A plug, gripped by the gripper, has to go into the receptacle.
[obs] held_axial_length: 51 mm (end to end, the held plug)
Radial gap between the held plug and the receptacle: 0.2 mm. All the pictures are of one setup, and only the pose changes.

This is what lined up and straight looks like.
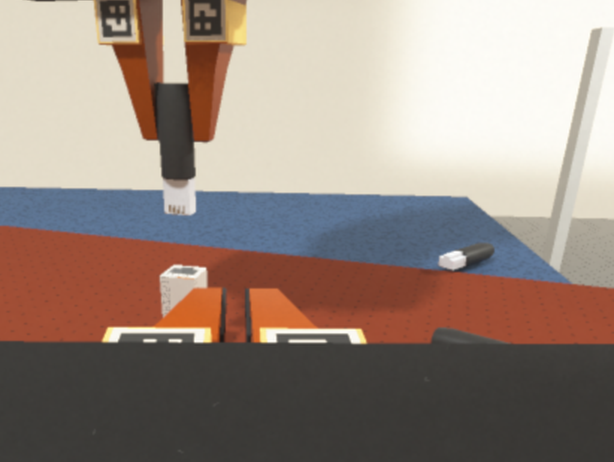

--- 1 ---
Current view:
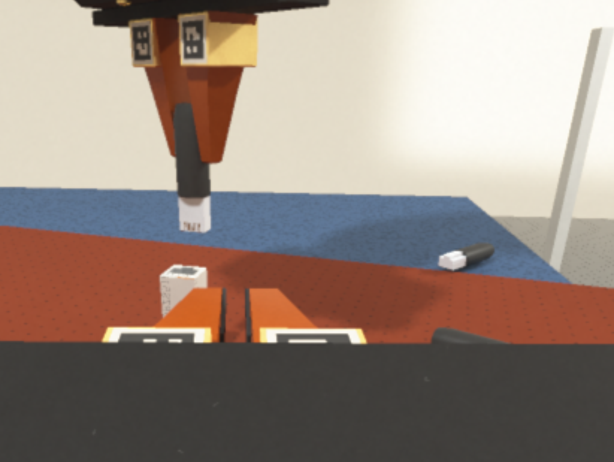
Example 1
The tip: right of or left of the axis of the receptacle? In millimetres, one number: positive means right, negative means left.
6.1

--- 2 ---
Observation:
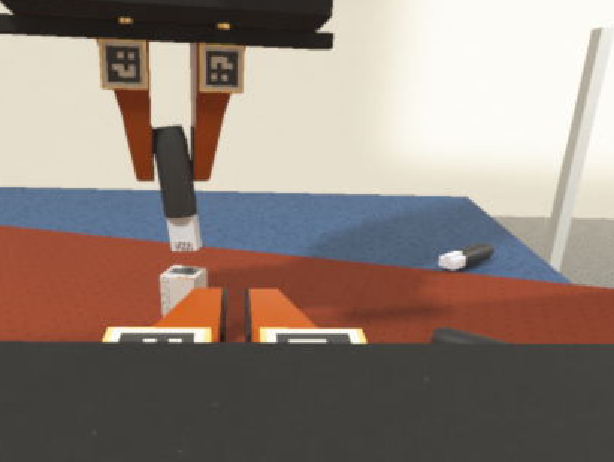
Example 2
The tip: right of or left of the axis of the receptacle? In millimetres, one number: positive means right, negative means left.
2.1

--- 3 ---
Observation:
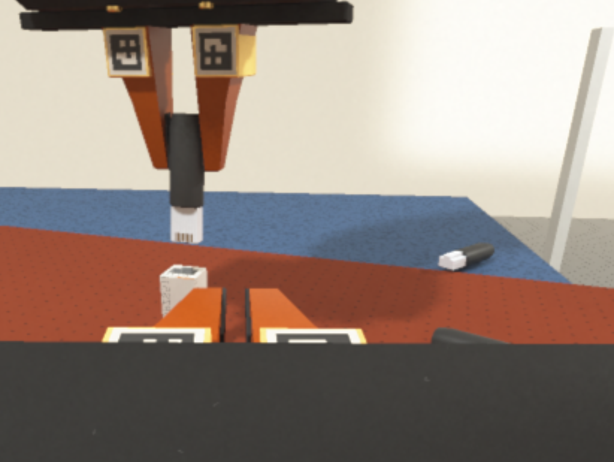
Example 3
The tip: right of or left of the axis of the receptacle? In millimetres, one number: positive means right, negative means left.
2.1

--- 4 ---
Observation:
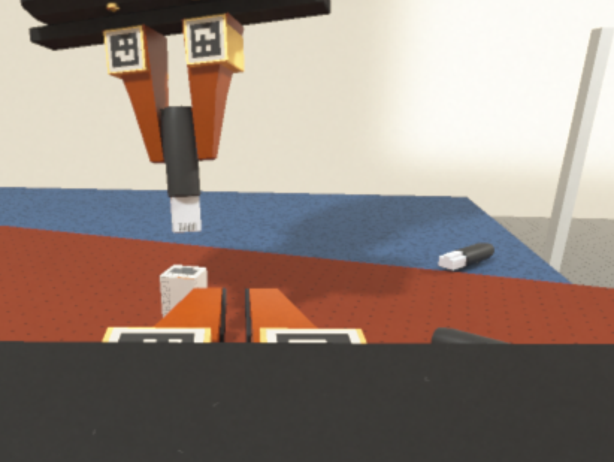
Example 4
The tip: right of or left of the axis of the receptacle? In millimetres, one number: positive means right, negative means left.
2.4

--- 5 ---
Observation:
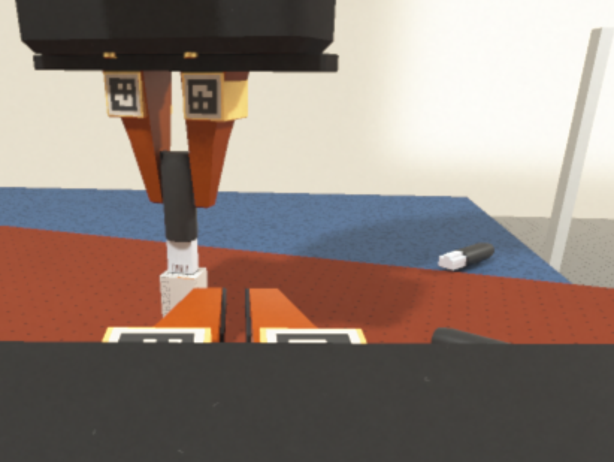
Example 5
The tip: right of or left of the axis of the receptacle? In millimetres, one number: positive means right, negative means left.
0.0

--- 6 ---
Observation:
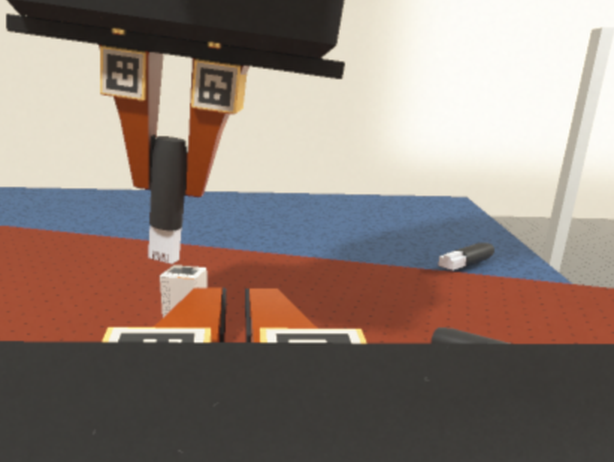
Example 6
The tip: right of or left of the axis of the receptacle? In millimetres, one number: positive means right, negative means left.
-8.4

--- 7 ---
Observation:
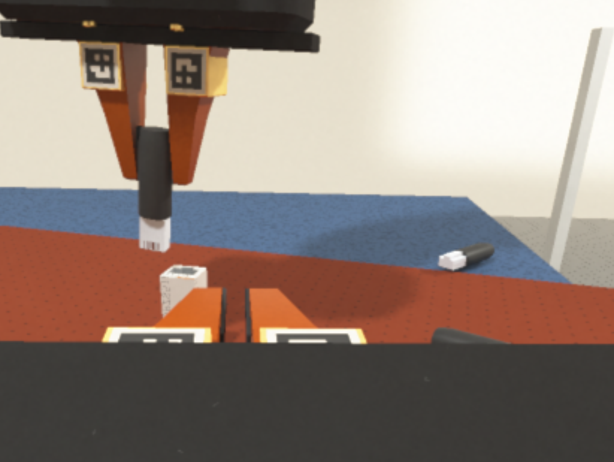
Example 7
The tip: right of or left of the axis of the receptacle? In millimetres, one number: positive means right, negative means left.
-12.1
